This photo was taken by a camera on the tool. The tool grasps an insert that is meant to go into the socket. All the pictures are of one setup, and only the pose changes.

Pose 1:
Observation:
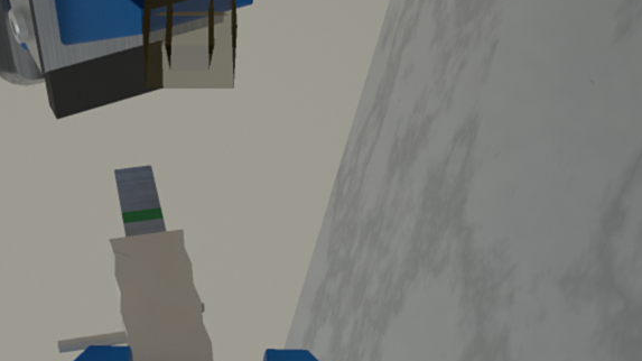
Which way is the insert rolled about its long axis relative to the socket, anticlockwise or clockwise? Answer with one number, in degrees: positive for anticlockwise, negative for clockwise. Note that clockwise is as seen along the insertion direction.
0
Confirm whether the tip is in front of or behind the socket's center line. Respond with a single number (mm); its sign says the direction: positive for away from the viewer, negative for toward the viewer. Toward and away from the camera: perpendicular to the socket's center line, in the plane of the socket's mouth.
16
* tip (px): [133, 175]
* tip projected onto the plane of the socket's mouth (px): [133, 166]
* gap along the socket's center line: 2 mm

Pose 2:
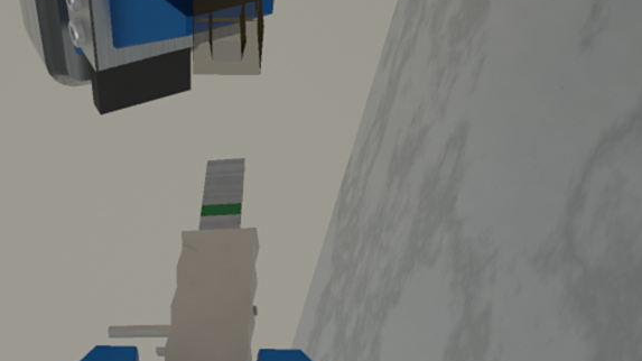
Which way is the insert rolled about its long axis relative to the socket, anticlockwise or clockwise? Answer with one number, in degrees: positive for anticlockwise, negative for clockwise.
10
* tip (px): [227, 167]
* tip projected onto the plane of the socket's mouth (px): [225, 51]
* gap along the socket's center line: 25 mm

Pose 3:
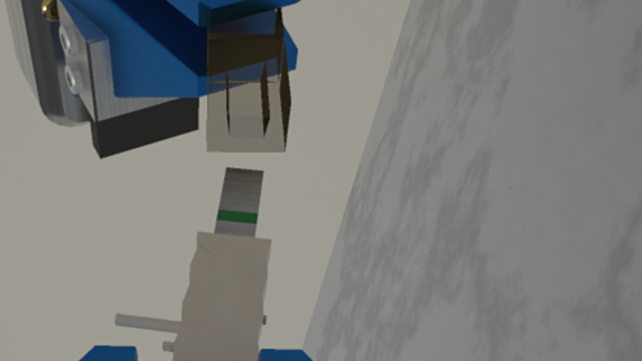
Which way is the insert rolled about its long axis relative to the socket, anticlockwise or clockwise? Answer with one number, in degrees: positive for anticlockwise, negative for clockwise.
0
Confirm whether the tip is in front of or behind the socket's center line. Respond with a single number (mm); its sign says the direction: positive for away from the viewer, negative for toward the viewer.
4
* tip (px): [244, 177]
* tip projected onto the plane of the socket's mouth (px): [243, 152]
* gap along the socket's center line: 5 mm

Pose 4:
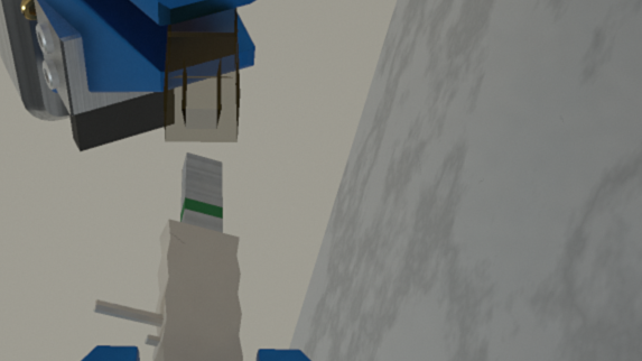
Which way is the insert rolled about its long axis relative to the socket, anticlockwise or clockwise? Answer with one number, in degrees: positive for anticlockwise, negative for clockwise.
-20
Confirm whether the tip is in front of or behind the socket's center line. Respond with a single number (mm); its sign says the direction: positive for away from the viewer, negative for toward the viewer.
-2
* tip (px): [200, 164]
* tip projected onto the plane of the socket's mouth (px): [201, 108]
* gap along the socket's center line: 11 mm

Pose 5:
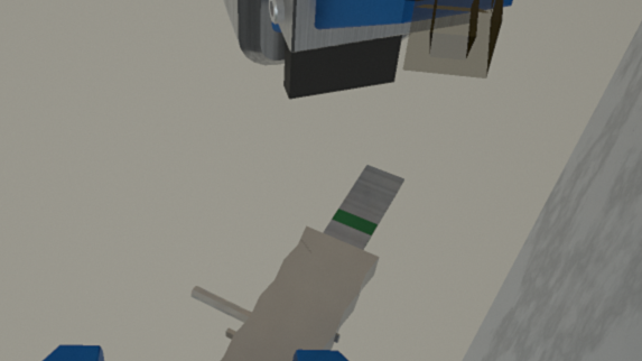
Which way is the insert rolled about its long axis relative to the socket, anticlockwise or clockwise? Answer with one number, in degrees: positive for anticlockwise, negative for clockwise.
-3
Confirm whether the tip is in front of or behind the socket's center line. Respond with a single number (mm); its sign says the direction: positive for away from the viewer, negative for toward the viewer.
6
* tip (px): [383, 179]
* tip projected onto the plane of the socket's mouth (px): [400, 87]
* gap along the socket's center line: 17 mm

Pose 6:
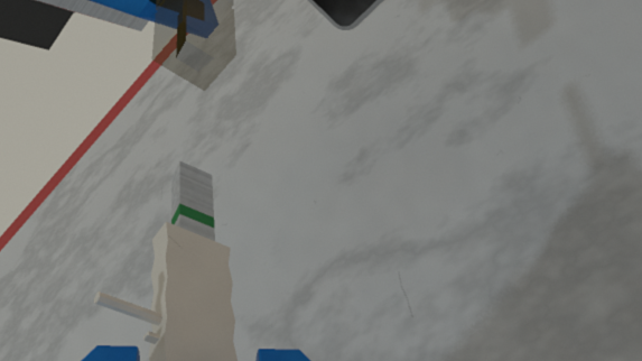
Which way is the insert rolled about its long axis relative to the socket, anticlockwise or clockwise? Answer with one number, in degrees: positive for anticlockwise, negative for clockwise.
6
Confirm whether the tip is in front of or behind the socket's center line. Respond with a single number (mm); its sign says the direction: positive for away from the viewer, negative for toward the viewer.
-2
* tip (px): [190, 174]
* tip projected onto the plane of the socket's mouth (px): [192, 44]
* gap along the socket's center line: 29 mm

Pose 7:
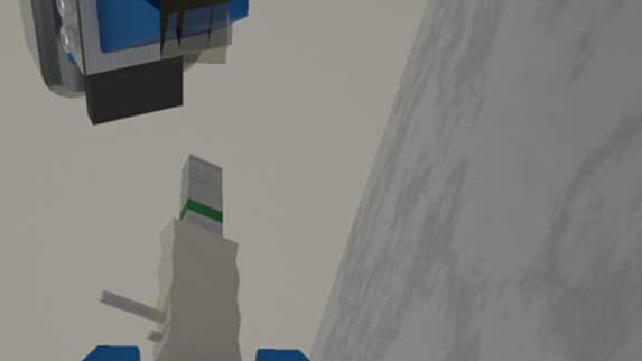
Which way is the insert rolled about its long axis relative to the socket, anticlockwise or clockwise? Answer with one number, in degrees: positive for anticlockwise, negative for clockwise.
-29
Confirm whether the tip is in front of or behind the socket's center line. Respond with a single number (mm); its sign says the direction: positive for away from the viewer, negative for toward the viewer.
1
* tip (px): [200, 167]
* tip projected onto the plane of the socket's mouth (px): [211, 46]
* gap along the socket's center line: 29 mm
